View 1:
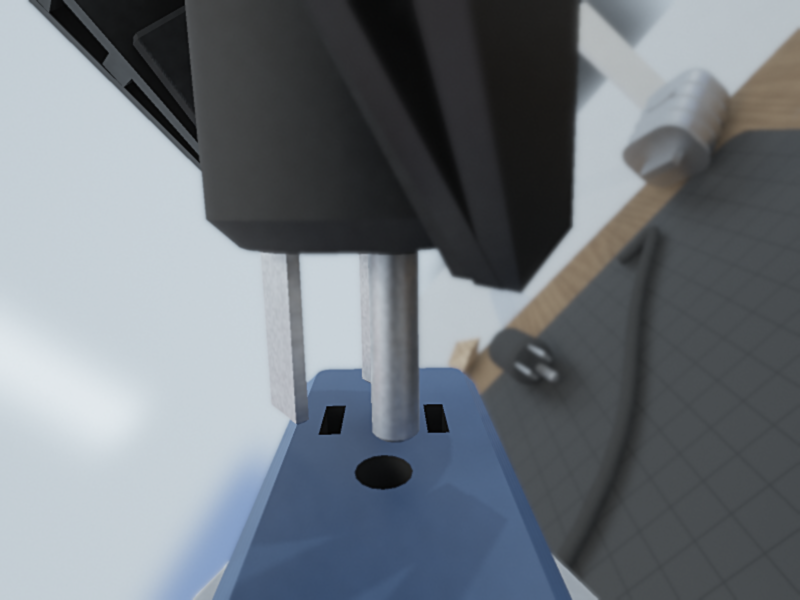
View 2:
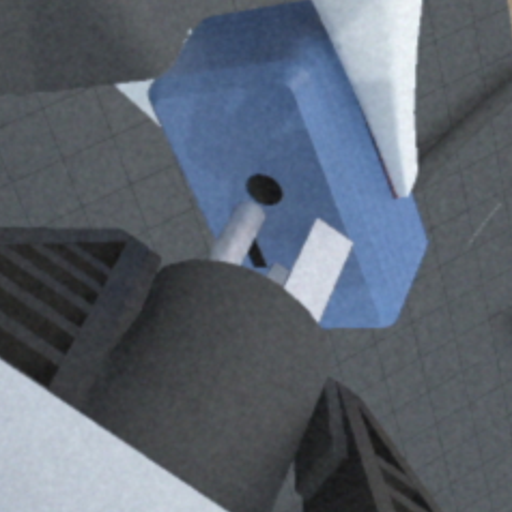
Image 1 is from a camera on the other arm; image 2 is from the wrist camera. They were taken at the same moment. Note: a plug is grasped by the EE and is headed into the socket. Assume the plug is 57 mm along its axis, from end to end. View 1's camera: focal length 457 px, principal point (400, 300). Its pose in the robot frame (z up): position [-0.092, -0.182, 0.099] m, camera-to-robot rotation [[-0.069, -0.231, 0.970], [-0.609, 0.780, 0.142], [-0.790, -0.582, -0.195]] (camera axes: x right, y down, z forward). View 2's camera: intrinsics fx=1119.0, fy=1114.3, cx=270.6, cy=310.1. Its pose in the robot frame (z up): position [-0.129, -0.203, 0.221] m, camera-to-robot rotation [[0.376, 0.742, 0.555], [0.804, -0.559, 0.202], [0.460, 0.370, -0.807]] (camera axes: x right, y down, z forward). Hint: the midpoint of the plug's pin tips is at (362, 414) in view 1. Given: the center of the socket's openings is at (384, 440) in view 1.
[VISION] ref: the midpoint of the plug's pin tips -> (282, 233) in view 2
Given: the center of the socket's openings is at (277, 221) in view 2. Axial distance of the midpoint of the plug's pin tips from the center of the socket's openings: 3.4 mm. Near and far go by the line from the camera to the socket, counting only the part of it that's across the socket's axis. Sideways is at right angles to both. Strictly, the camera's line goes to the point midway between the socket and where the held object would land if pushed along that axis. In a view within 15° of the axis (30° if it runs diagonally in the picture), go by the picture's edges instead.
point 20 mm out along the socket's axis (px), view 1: (381, 265)
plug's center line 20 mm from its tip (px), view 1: (357, 231)
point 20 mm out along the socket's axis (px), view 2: (227, 309)
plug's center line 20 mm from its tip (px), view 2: (235, 329)
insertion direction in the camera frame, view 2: [0.35, -0.67, 0.66]
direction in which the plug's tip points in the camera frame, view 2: [0.33, -0.70, 0.64]
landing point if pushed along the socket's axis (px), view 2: (290, 219)
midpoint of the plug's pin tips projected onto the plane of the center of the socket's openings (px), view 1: (363, 441)
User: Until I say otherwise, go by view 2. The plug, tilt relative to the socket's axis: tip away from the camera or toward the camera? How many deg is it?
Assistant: 1 deg toward
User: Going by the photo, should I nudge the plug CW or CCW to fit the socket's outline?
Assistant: Nudge it 38° CW.
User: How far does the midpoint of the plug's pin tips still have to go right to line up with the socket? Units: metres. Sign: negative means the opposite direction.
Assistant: -0.0016
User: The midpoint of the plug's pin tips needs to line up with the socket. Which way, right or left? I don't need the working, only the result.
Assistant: left
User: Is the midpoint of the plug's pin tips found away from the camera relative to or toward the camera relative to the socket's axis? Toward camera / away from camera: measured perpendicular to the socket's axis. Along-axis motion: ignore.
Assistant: toward
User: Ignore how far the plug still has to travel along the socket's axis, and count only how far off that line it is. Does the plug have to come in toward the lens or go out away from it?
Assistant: out
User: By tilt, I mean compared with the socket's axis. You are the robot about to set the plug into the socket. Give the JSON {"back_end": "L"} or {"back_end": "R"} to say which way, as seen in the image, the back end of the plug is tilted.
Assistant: {"back_end": "R"}
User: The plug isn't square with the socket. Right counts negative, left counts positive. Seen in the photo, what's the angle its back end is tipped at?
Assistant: -2°
